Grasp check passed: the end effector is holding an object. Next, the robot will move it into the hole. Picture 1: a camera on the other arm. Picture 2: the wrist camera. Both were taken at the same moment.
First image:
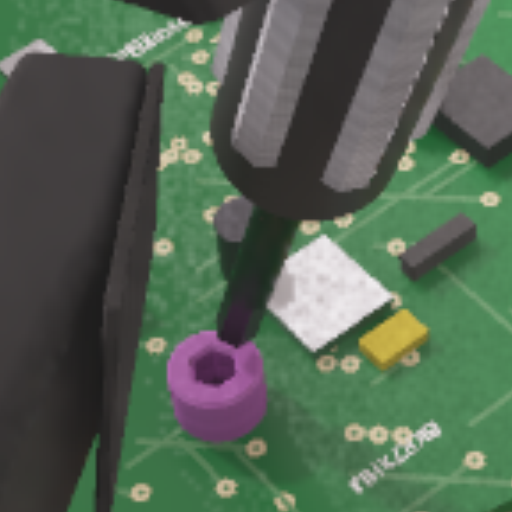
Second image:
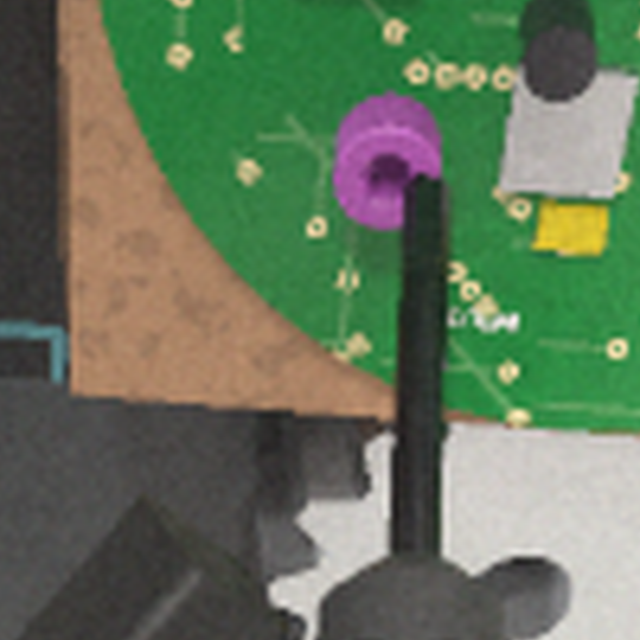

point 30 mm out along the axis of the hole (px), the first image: x=177, y=152
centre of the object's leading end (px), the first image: x=235, y=329

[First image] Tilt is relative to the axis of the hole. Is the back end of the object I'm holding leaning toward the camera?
Yes.

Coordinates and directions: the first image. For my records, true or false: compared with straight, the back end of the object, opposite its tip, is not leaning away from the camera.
True
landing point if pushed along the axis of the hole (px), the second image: x=427, y=175
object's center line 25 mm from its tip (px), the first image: x=274, y=220
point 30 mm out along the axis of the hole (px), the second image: x=384, y=383

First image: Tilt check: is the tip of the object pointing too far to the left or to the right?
left

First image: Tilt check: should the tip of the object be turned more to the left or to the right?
right
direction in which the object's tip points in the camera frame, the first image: [-0.13, 0.42, 0.90]
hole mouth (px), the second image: x=387, y=181
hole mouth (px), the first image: x=214, y=366
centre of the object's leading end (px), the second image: x=427, y=187

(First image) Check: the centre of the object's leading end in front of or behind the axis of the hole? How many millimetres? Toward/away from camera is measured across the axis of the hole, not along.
2.3 mm behind

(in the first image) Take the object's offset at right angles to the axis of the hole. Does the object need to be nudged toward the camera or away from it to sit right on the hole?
Toward it
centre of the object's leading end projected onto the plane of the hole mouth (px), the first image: x=237, y=342

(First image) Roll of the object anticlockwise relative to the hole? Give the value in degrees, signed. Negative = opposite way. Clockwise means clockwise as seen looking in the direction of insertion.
0.0
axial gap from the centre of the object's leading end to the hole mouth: 2.0 mm

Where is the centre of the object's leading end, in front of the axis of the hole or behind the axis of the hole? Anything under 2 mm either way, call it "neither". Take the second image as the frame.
neither

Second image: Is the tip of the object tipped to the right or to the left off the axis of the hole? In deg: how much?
1.9 degrees right

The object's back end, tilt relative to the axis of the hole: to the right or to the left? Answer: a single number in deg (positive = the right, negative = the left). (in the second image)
-1.9
